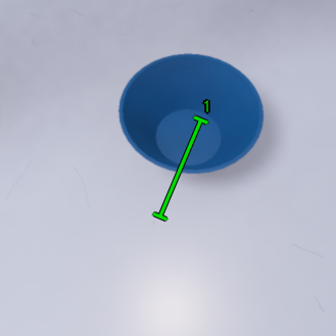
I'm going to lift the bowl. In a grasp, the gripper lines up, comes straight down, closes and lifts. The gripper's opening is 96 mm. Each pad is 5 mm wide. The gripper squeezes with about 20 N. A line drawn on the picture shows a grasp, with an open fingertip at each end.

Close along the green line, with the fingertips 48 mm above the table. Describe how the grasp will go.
It swings in the fingers, since they grip too far from its center of mass.
